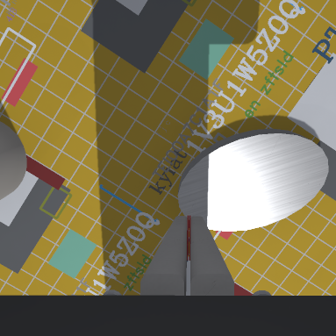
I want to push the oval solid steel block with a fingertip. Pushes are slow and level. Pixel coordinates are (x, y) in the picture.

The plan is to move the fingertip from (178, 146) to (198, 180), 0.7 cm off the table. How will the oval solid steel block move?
It slides, and turns counterclockwise by about 15° (seen from above).
